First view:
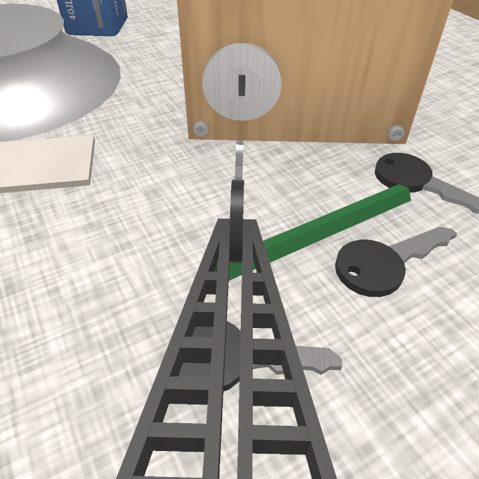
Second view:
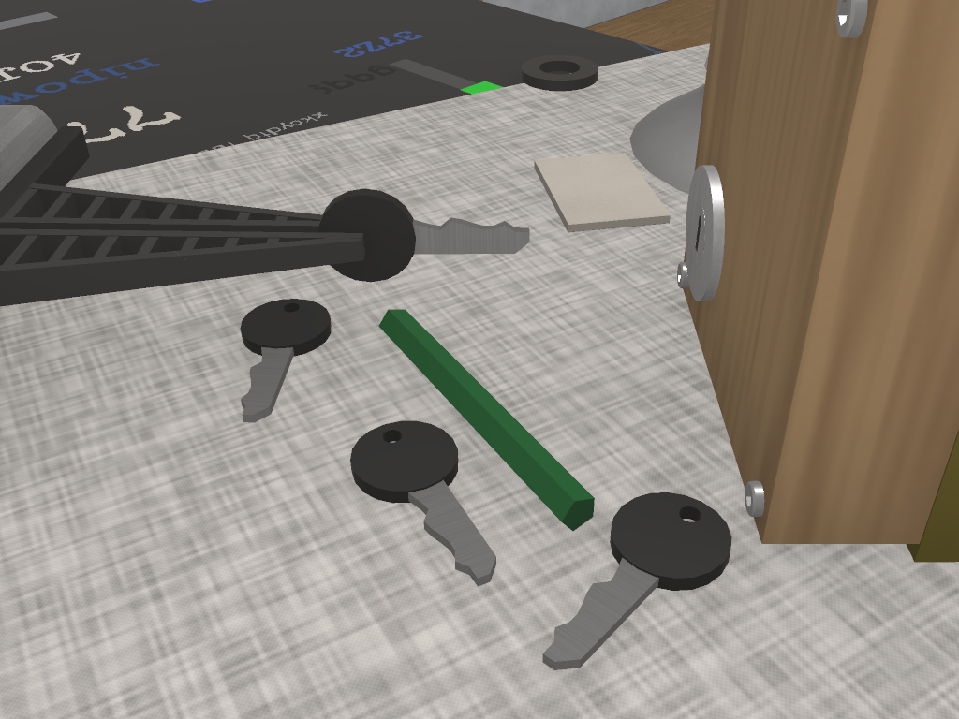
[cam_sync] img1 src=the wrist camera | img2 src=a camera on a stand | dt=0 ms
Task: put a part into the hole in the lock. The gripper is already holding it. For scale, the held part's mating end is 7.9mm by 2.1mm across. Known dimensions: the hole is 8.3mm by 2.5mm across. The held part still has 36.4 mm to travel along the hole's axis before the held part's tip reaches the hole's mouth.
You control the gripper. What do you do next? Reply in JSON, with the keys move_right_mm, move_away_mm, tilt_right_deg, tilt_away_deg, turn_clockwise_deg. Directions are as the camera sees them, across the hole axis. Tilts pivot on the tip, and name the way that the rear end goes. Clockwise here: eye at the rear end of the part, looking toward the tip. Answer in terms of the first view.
{"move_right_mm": -0.1, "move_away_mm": 0.0, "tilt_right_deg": 0, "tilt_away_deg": 0, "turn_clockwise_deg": 0}
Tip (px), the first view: (239, 142)
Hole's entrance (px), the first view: (241, 85)
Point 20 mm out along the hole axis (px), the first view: (240, 114)
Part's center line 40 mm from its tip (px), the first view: (236, 235)
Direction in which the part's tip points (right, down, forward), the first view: [0.02, -0.72, 0.69]
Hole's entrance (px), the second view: (698, 233)
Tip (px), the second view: (529, 235)
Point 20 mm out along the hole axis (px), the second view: (605, 234)
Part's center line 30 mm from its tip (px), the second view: (390, 236)
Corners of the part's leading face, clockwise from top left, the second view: (529, 228), (529, 232), (529, 242), (529, 237)
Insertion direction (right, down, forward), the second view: [1.00, -0.01, -0.01]
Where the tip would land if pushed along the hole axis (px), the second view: (698, 233)
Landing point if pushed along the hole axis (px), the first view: (242, 85)
